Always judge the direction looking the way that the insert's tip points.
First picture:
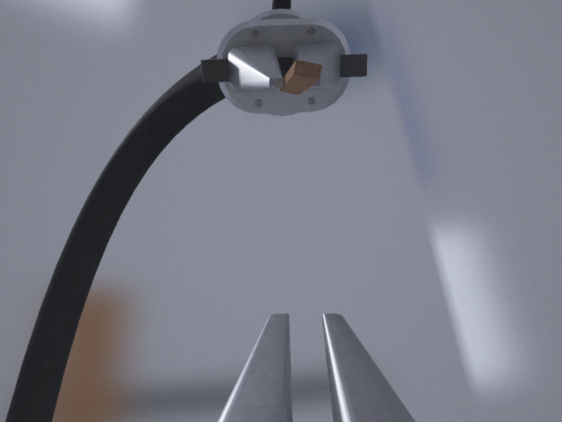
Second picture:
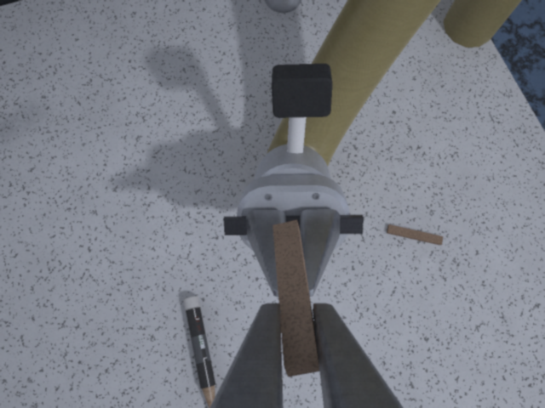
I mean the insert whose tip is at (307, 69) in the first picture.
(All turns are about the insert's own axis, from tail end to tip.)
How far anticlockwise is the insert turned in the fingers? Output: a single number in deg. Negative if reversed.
13.4
